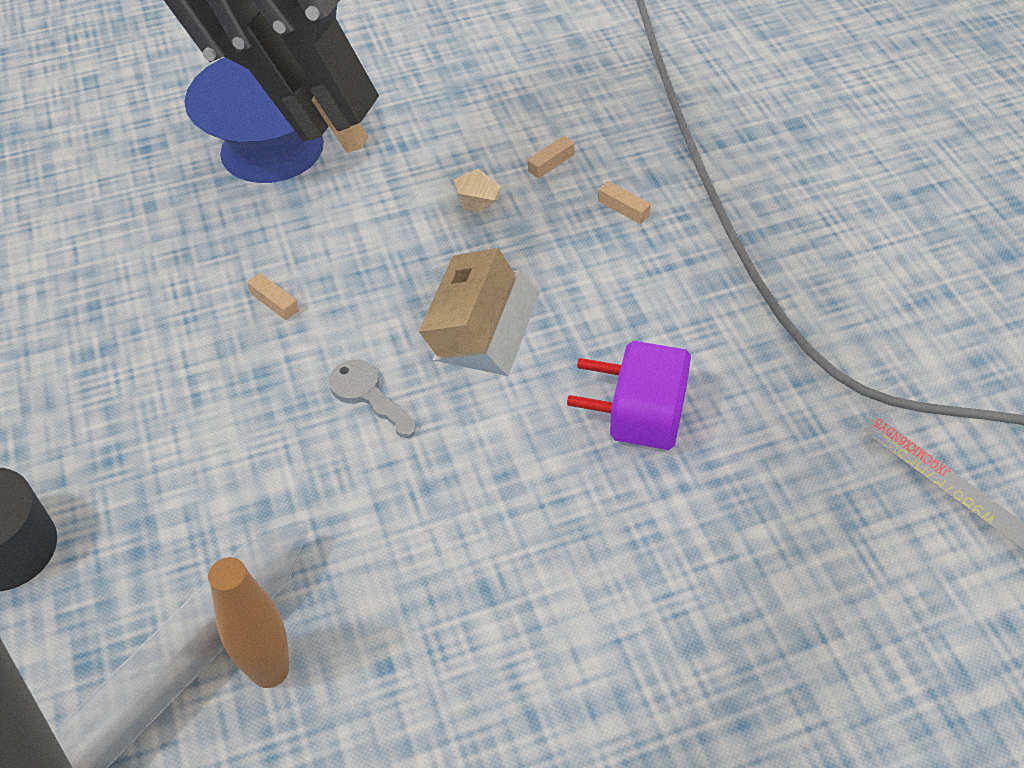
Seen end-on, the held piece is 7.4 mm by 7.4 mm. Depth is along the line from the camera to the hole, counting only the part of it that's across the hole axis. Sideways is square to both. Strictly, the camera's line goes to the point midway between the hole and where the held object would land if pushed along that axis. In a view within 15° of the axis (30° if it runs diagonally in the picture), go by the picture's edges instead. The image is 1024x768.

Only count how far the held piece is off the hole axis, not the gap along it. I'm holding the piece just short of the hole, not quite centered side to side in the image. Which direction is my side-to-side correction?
Rightward.

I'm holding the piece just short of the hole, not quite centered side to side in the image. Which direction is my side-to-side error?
Leftward.
